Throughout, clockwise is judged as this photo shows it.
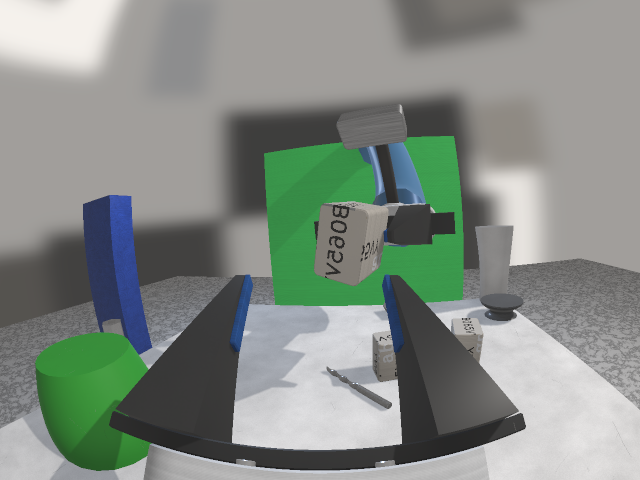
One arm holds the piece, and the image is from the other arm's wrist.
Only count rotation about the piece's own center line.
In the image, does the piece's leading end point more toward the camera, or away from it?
Toward
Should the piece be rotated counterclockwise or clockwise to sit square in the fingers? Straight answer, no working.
Counterclockwise
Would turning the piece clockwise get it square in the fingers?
No
